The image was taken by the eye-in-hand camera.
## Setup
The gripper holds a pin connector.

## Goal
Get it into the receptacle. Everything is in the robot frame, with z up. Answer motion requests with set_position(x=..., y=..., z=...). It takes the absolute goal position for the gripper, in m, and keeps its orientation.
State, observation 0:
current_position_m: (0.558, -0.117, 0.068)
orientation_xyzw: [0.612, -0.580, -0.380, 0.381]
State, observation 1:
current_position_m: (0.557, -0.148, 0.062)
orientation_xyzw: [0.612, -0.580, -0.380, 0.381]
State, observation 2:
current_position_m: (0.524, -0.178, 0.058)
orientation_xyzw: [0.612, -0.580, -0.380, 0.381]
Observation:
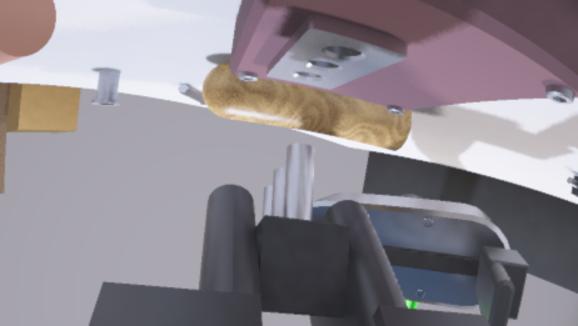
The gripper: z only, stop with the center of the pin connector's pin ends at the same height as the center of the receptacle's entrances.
set_position(x=0.524, y=-0.178, z=0.034)
